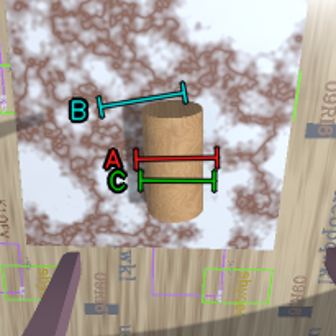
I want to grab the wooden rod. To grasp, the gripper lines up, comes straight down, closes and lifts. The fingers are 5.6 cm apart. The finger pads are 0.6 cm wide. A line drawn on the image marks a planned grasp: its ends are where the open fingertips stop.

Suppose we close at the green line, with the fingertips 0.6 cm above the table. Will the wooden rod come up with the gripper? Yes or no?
Yes
